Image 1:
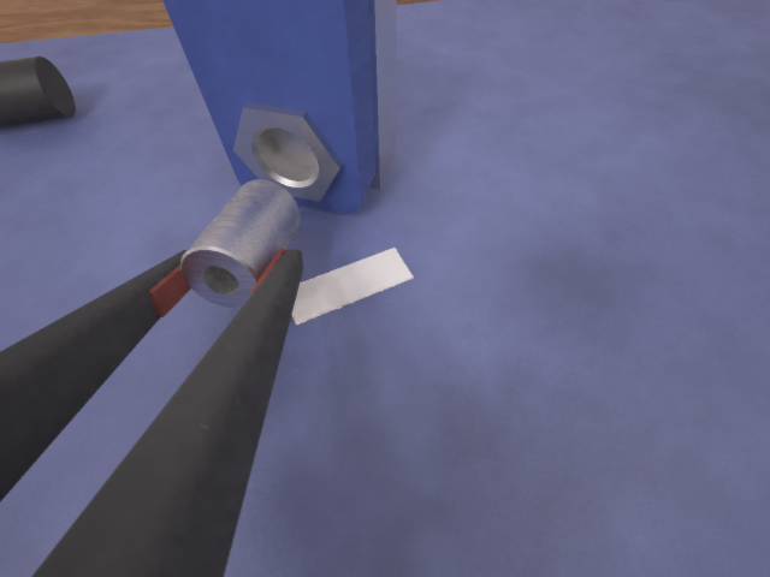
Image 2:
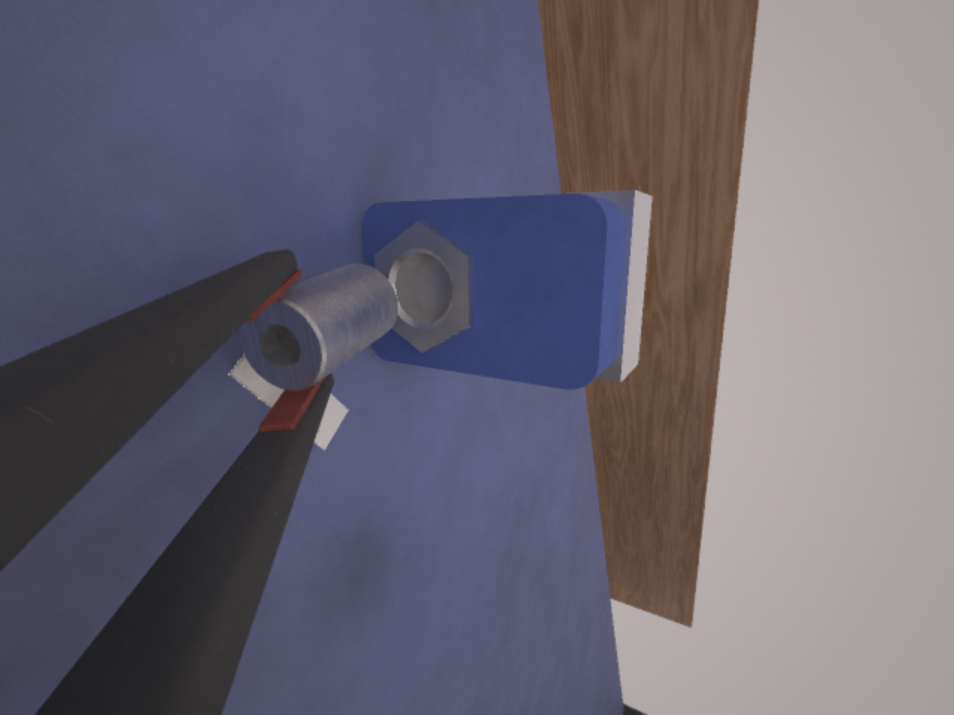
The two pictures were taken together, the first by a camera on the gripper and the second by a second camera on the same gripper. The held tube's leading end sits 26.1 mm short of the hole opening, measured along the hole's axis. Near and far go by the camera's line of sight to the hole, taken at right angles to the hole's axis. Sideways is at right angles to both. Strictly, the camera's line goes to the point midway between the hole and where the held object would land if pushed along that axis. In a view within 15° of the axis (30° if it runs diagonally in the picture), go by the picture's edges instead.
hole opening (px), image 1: (285, 159)
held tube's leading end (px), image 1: (268, 209)
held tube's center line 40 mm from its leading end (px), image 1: (227, 269)
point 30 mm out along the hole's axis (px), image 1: (255, 204)
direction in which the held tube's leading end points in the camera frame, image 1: [0.13, -0.67, 0.73]
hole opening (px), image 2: (419, 289)
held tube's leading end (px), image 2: (362, 301)
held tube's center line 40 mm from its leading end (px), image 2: (293, 339)
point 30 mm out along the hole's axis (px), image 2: (367, 297)
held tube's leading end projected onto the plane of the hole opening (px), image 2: (408, 294)
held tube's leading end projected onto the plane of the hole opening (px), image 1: (292, 170)
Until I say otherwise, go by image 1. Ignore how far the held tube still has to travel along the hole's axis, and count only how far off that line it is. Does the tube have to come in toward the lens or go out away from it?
in
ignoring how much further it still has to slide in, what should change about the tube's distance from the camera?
make it closer
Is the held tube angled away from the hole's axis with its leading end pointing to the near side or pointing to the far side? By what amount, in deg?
far side, 15.5 degrees
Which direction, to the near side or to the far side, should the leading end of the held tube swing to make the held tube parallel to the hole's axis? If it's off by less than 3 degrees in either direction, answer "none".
near side
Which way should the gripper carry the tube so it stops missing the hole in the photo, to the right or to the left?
It should carry it to the left.
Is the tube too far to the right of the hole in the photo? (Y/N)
Y
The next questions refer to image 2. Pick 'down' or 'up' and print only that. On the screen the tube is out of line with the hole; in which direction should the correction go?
up
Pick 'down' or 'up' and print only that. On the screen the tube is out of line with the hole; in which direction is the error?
down
